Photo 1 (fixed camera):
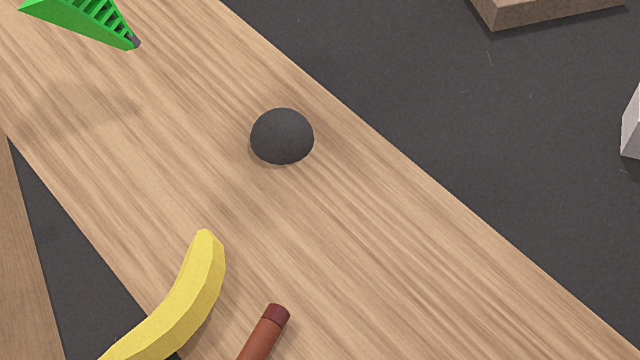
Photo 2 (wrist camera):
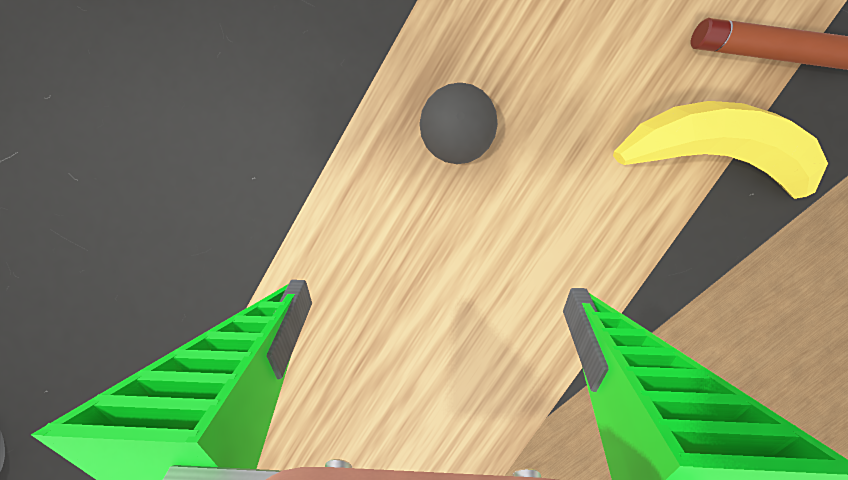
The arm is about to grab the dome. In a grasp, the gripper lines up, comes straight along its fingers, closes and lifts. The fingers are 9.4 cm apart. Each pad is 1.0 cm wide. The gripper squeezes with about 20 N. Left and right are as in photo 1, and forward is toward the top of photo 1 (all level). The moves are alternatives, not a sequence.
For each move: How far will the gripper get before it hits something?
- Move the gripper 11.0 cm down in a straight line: About 9.8 cm
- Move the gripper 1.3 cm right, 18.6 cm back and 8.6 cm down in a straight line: About 17.8 cm
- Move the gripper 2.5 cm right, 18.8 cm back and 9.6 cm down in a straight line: About 16.6 cm
